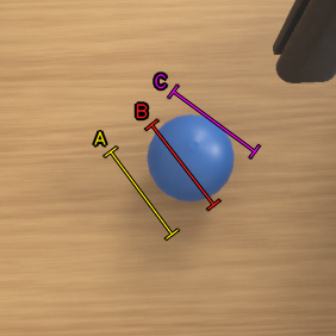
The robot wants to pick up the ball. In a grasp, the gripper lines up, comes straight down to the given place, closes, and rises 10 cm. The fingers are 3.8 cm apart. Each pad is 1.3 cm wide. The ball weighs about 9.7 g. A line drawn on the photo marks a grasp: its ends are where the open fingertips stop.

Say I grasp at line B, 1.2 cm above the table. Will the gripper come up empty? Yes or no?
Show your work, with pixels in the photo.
Open fingertips: (151, 124) and (213, 204)
Way in: clear.
The fingers overlap it by 2.0 cm from their tips.
Width at the pads: 3.0 cm
Once gripped, the pads press on it head-on.
Weight: about 9.7 g
Center of mass: (190, 158), 0.3 cm horizontally from the middle of where it's gripped
The pads can hold that.
Answer: No
